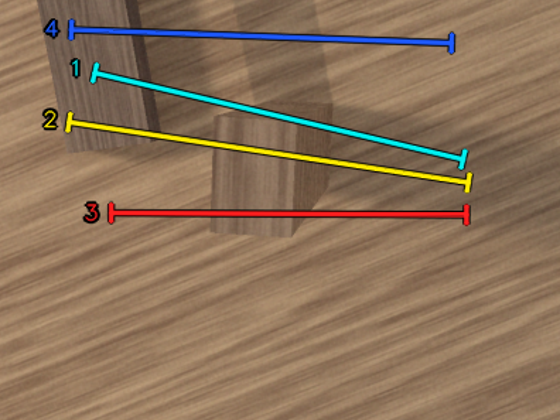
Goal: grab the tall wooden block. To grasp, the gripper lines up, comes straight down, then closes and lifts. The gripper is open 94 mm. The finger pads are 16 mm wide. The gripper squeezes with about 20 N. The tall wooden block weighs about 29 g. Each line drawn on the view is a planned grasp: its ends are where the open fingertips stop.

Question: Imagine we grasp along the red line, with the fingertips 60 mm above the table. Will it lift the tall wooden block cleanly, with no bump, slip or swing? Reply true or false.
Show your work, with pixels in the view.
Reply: Open fingertips: [111, 212] and [466, 214]
Way in: clear.
The fingers overlap it by 35 mm from their tips.
Width at the pads: 18 mm
Once gripped, the pads press on it head-on.
Weight: about 29 g
Center of mass: [281, 157], 11 mm horizontally from the middle of where it's gripped
The pads can hold that.
Answer: true
